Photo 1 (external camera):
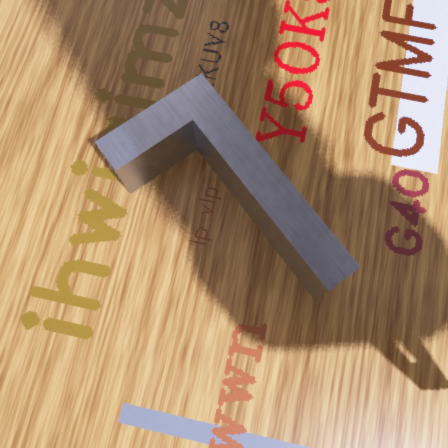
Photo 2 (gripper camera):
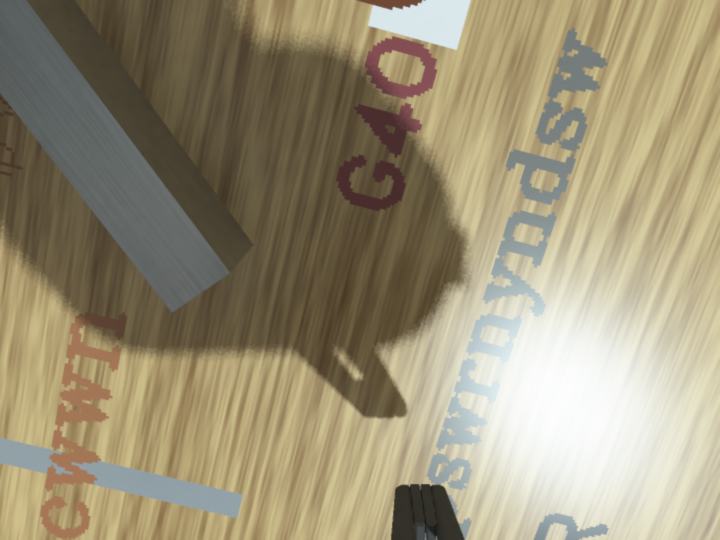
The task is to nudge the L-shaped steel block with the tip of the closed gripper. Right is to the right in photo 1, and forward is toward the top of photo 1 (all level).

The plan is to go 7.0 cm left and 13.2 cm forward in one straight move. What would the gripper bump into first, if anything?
Nothing
